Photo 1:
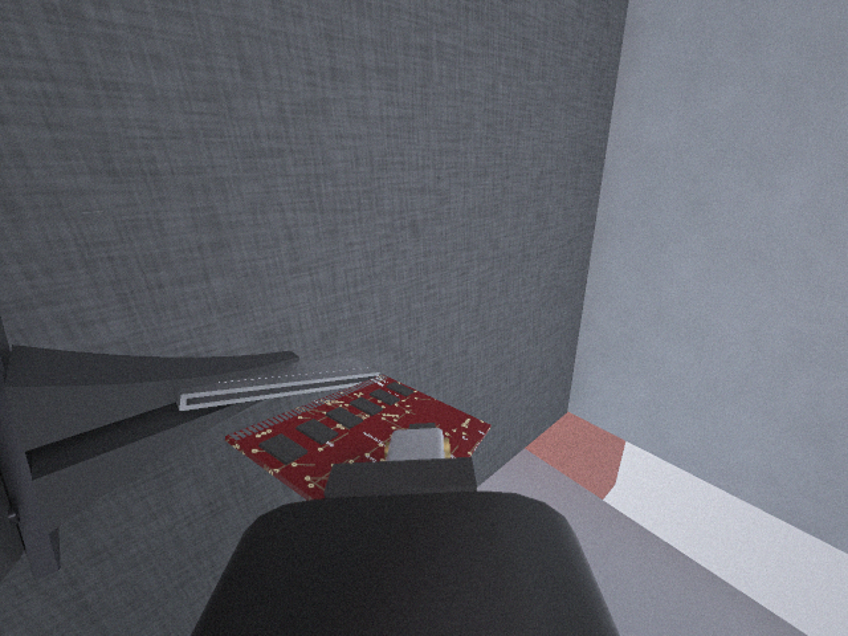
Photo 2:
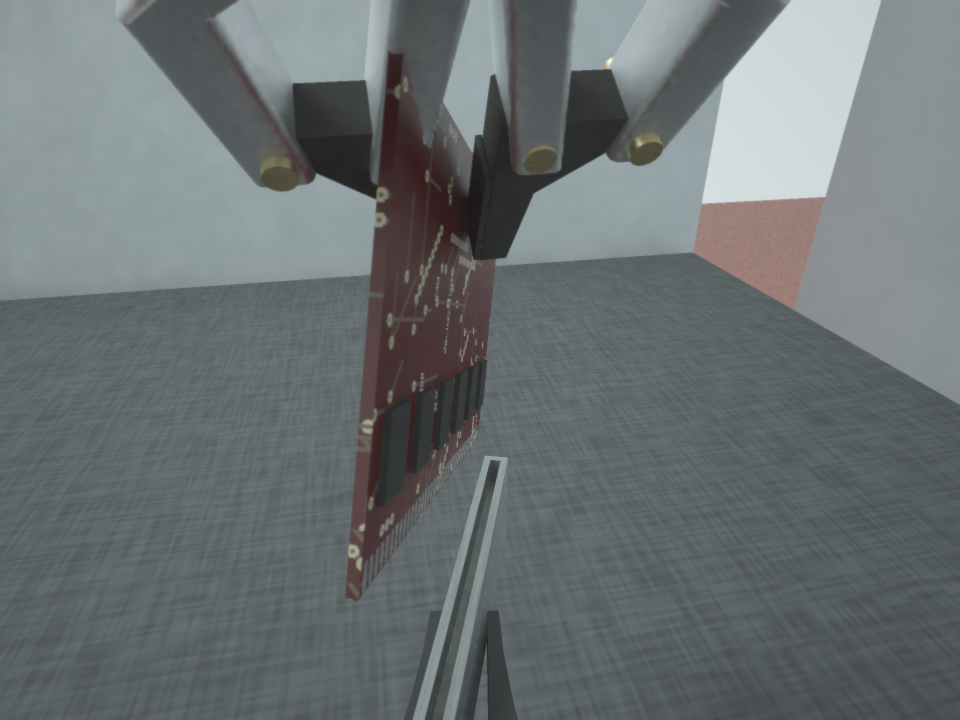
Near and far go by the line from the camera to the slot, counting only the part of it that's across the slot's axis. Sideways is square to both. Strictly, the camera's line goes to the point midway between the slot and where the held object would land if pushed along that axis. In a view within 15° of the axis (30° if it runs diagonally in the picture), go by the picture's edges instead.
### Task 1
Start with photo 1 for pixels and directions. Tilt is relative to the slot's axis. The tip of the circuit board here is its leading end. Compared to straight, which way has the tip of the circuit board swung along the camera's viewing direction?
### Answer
Toward the camera
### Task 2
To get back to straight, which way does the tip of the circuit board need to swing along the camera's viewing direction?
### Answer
Away from the camera
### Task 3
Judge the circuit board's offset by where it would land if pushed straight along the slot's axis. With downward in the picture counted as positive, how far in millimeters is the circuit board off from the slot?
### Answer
-3.7 mm
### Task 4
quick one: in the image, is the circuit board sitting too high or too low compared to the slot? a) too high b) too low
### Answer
a
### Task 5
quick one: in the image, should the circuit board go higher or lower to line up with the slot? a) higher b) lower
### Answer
b
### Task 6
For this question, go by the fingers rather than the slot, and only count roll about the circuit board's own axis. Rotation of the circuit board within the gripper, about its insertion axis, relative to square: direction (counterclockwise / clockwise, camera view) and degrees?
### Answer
clockwise, 18°
